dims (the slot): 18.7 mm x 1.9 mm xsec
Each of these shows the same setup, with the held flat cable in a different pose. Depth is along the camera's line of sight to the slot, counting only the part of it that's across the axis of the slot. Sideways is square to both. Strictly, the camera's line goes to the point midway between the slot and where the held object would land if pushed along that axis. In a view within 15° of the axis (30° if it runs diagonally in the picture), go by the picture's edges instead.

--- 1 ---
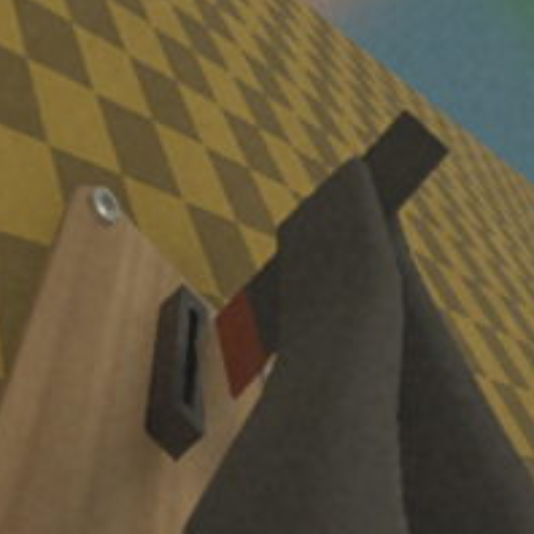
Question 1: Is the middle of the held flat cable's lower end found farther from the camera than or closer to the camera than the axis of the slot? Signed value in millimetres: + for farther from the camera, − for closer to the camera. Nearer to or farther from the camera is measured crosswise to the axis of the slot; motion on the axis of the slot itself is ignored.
-5.5
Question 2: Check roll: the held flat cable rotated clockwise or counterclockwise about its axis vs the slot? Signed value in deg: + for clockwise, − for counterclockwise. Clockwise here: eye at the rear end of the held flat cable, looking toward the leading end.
0.0
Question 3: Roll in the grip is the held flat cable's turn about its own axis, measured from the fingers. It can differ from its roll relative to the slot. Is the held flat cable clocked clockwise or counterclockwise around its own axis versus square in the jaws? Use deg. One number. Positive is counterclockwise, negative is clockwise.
0.1
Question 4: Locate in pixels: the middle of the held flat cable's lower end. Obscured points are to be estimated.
(202, 380)
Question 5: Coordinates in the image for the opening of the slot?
(192, 351)
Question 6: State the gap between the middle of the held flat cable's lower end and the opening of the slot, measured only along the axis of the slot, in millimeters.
1.9 mm

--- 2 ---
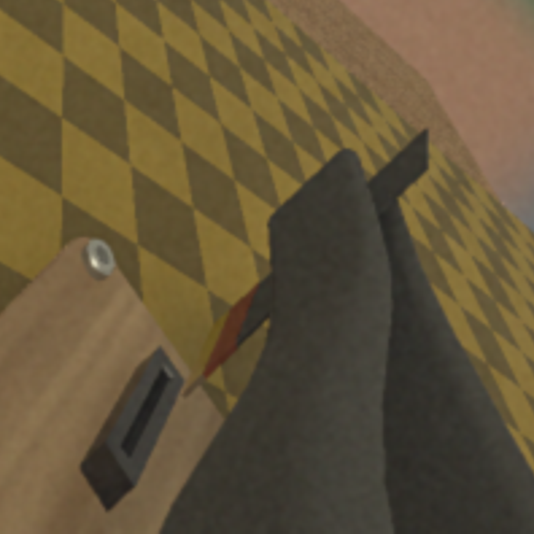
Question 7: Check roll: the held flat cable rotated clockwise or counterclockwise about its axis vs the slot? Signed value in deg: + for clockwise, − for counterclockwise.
0.0
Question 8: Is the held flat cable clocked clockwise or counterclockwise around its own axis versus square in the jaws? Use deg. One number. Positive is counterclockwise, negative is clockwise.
-16.6
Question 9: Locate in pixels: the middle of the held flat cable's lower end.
(199, 359)
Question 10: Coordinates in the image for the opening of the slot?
(148, 408)
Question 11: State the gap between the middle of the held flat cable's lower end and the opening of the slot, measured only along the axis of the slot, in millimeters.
10.4 mm

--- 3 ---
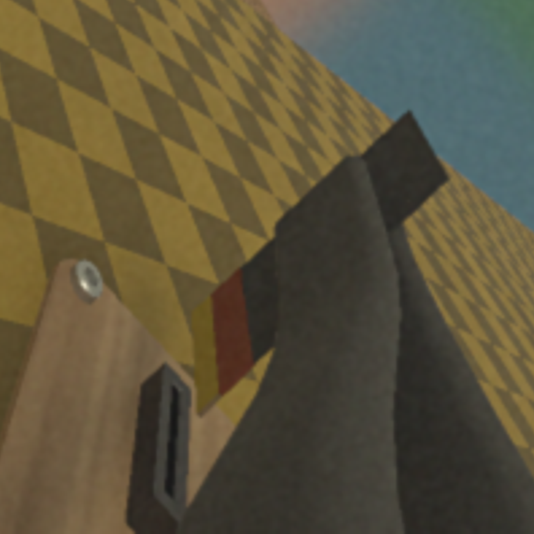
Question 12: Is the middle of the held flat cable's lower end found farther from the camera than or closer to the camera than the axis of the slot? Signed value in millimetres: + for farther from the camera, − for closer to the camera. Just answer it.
-5.7
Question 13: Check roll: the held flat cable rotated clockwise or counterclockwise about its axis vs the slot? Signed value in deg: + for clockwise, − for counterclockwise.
-6.0
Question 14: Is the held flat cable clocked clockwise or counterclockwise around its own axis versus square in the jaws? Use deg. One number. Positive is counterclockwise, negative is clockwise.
6.1
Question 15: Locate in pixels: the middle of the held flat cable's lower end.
(195, 361)
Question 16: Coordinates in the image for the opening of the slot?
(174, 436)
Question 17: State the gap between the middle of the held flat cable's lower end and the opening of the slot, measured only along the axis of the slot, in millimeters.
10.6 mm

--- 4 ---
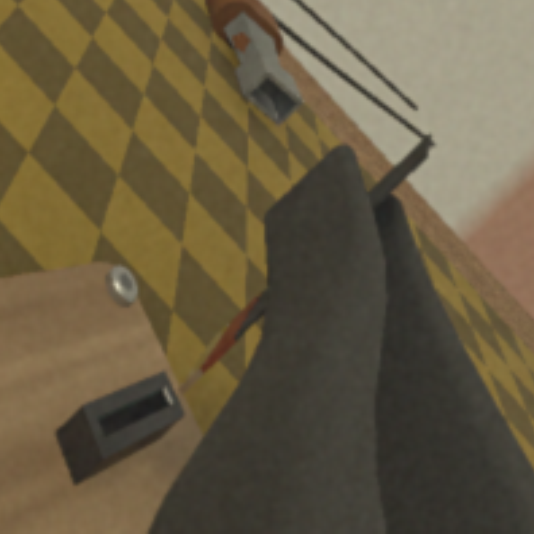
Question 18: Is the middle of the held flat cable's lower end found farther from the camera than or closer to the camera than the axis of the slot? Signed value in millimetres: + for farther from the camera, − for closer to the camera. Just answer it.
2.3
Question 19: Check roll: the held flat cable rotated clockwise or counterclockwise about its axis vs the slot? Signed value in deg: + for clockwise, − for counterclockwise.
-14.3
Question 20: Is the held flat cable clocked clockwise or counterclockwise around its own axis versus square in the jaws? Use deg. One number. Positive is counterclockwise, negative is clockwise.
-23.3
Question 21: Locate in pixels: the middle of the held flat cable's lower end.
(199, 363)
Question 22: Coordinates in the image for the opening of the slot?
(137, 410)
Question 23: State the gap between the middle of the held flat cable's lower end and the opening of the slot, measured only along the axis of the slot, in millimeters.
9.9 mm

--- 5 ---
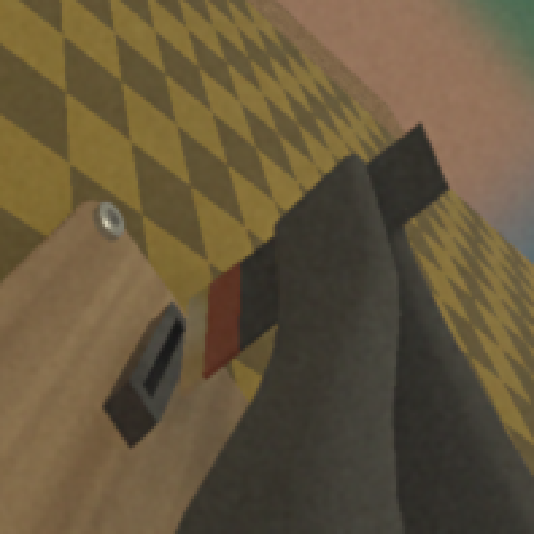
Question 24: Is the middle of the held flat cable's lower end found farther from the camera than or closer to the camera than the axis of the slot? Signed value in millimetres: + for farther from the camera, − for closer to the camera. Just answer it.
-3.6
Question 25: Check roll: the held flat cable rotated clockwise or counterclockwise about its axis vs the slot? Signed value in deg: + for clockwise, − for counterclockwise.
-16.2
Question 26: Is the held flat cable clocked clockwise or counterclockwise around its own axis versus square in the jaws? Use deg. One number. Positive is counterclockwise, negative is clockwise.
-0.1
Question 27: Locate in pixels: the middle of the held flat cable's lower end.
(185, 345)
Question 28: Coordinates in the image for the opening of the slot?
(166, 355)
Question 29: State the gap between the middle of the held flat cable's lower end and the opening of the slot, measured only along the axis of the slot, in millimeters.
5.1 mm

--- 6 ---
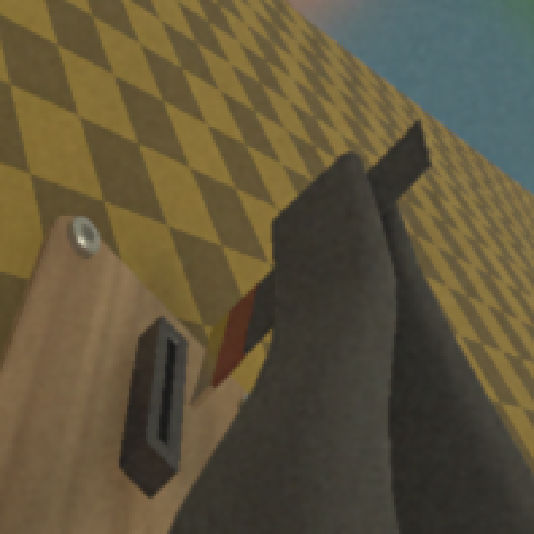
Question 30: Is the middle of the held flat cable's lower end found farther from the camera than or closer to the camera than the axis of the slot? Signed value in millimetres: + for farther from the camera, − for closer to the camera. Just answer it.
-1.4
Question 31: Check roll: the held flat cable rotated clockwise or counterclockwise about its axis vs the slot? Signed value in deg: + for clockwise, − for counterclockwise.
11.7
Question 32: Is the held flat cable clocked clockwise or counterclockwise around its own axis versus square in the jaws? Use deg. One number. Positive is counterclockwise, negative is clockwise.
-11.7
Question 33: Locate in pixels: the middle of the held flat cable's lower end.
(203, 367)
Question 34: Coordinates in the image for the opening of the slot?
(169, 386)
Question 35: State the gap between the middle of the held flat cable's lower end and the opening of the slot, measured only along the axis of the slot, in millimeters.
6.5 mm

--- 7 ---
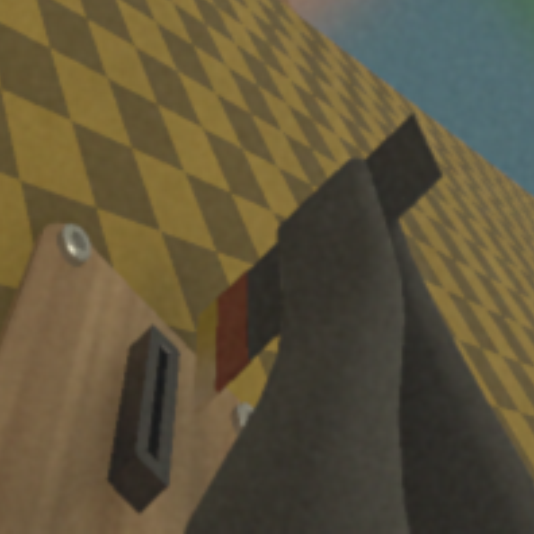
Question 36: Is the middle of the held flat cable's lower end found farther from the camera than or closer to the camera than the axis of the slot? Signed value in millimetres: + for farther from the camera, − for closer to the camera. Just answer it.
0.0
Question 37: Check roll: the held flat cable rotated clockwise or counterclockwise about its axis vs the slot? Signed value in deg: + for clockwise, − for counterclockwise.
0.0
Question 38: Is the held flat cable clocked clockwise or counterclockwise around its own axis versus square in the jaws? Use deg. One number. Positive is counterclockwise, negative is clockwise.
0.0
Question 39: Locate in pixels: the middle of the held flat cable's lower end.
(197, 361)
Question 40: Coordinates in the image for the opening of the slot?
(160, 397)
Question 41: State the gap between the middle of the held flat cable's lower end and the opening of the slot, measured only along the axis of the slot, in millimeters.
7.3 mm

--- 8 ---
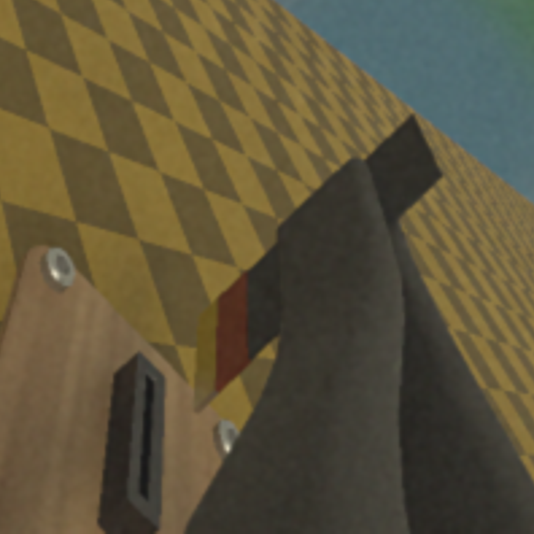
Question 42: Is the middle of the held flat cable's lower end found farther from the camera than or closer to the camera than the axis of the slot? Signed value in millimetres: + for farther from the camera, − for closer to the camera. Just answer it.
0.7
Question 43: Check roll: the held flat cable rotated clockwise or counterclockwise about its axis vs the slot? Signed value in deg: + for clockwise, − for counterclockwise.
4.3
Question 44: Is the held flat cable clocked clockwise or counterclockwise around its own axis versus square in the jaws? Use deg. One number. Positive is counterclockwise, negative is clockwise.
0.0
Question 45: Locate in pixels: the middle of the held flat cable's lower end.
(197, 361)
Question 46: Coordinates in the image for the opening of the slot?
(148, 431)
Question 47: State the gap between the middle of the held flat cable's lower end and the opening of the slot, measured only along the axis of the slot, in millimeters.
10.6 mm
